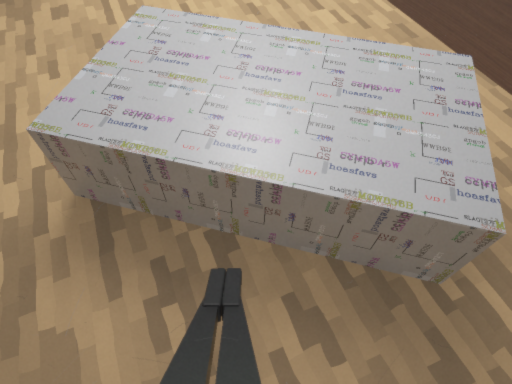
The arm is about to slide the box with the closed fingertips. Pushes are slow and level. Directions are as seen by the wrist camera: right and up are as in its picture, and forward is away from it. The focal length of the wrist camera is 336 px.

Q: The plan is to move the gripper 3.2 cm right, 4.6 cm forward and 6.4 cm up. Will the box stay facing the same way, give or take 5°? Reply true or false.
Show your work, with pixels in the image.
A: The push goes from (226, 275) to (287, 147).
In the image, it goes mostly up.
The center of mass is at (271, 126).
The push's line passes right of the center of mass.
Pushing up, right of the center of mass, turns it counterclockwise.
Answer: false

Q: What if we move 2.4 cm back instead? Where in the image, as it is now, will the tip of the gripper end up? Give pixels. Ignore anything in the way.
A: (220, 291)

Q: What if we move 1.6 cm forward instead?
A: (229, 267)
